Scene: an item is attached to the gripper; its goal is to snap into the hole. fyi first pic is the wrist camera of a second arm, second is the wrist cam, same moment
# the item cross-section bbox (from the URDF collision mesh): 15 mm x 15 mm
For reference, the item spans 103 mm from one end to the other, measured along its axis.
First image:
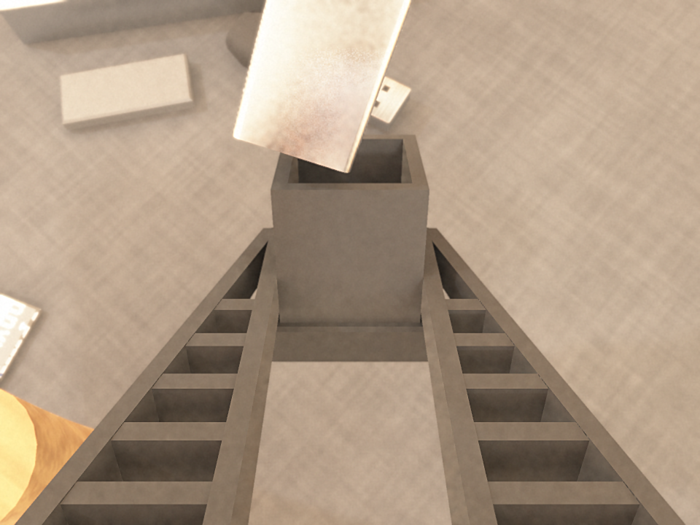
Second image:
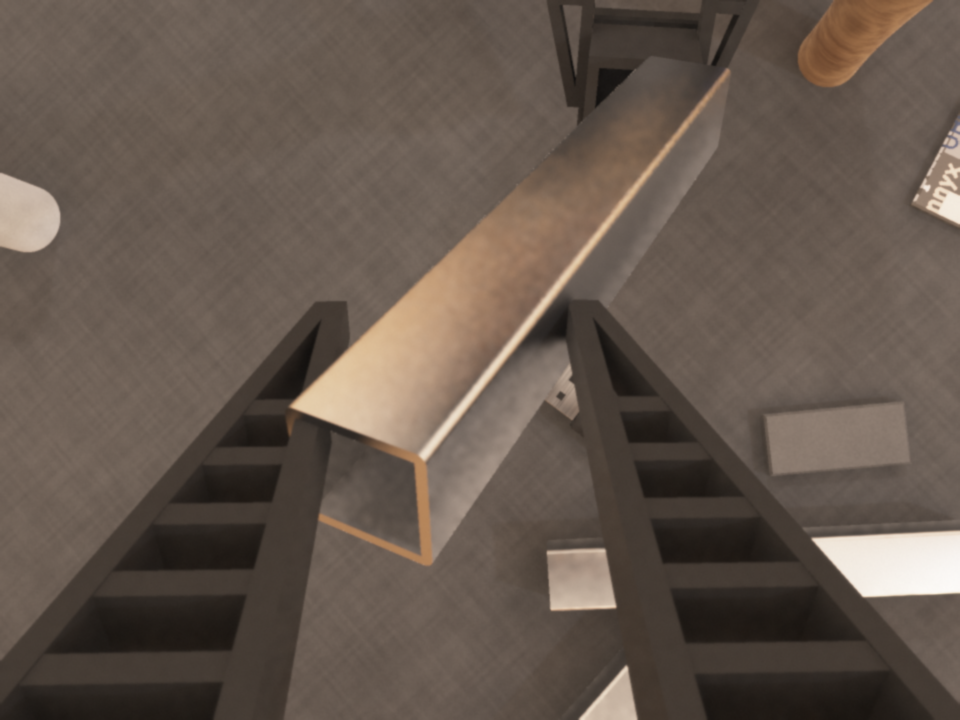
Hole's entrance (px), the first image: (350, 159)
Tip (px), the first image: (295, 135)
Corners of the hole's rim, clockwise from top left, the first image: (296, 139), (403, 139), (412, 183), (287, 183)
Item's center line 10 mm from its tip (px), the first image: (318, 61)
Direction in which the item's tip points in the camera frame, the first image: [-0.32, 0.82, 0.46]
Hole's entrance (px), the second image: (638, 114)
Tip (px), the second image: (682, 104)
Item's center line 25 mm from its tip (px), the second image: (635, 159)
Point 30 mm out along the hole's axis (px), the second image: (639, 183)
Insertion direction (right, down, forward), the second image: [0.14, -0.59, 0.79]
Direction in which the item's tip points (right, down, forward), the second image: [0.46, -0.56, 0.69]
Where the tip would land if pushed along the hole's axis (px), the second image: (680, 94)
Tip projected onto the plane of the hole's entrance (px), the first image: (297, 171)
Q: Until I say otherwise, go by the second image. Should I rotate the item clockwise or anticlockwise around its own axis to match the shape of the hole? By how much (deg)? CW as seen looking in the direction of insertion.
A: 1° clockwise
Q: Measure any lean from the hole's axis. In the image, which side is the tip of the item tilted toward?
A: Right
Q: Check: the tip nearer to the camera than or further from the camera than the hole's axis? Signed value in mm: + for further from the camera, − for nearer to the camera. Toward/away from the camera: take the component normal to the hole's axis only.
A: -2.7
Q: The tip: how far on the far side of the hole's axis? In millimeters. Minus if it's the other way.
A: -2.7
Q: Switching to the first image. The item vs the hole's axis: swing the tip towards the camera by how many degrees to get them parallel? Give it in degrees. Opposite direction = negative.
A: -1
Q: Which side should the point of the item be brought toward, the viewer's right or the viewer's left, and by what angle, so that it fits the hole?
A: The viewer's right, 19°
